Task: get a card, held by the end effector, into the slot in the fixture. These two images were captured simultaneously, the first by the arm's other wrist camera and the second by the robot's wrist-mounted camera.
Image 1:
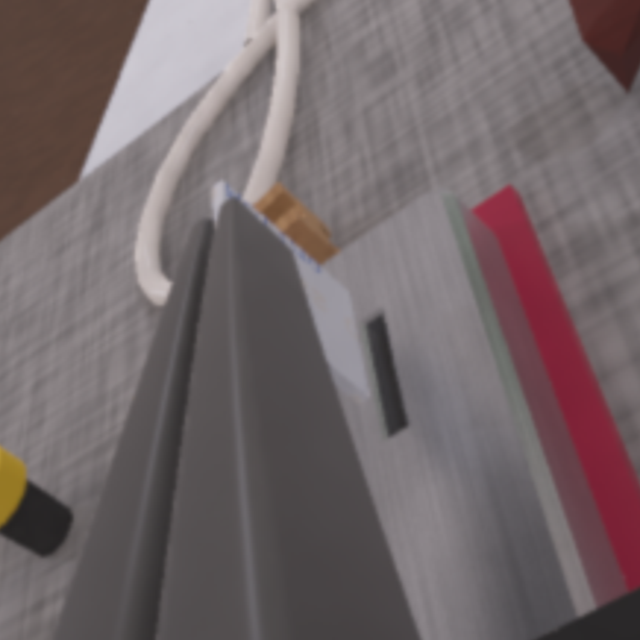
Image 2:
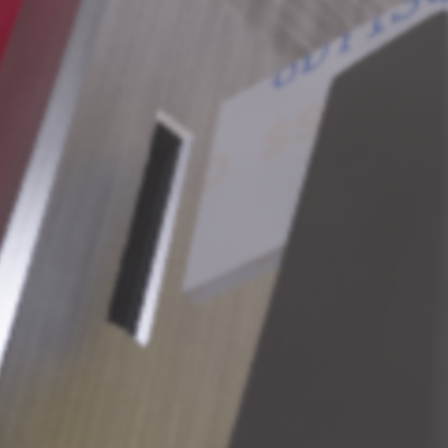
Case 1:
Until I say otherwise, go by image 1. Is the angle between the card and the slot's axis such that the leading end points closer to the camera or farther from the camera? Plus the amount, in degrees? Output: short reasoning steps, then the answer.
If it were straight, the card would be seen about 53° from end-on
It's seen about 53° from end-on
Its back end leans 53 - 53 = 0°
=> 0°

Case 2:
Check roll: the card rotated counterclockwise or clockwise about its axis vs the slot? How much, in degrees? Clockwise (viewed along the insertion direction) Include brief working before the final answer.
Across its leading end, its midline runs from (349, 349) to (359, 342)
Matched to the slot, that would run from (349, 349) to (359, 342)
So it's rolled about 0°
=> 0°

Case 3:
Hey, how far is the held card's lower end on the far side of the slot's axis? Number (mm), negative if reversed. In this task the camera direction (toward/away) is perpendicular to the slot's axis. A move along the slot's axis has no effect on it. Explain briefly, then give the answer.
Image 1: leading end at (354, 345), slot at (383, 370)
Image 2: leading end at (208, 199), slot at (152, 221)
Let g be the gap along the axis, d the offset away from image 1's camera, and s the offset downward in image 1
s ≈ 0.0 mm
In image 1 it looks 5.8 mm out along the axis: 0.78 g + 0.63 d = 5.8
In image 2 it looks 0.7 mm across the axis (down is positive): -0.9 d - 0.44 s = 0.7
Solving: g = 8.1 mm, d = -0.8 mm
=> -0.8
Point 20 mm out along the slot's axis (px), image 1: (304, 303)
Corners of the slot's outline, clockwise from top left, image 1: (362, 322), (380, 310), (405, 424), (385, 436)
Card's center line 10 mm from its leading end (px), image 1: (314, 311)
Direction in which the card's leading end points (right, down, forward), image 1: [0.67, 0.59, 0.45]
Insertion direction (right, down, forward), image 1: [0.67, 0.59, 0.45]
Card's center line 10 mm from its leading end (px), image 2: (281, 161)
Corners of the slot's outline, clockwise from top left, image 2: (161, 116), (187, 136), (141, 336), (111, 317)
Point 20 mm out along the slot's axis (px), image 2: (295, 147)
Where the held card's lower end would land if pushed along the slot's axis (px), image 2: (153, 227)
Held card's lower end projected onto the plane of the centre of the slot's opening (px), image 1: (385, 372)
